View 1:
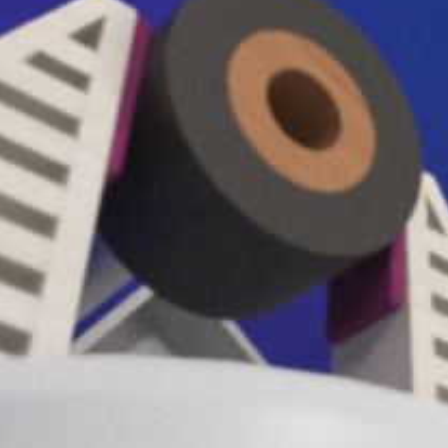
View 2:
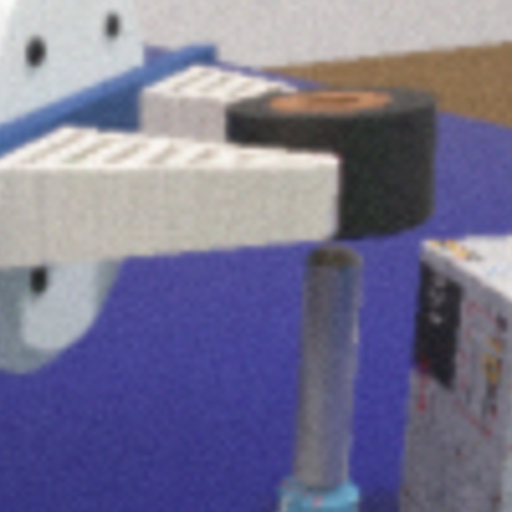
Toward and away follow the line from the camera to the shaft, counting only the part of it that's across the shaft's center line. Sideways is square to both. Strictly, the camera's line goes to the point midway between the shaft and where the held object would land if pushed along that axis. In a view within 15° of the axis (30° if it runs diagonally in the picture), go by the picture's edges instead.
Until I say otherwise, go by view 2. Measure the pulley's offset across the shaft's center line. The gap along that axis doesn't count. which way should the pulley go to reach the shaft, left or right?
right
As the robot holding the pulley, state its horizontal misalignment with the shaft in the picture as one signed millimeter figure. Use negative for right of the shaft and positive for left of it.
+1.3 mm
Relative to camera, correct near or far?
Far
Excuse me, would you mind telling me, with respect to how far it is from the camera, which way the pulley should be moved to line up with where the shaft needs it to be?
Farther from the camera
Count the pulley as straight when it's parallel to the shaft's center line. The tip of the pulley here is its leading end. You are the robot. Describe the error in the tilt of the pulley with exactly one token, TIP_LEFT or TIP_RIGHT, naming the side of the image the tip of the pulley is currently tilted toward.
TIP_RIGHT
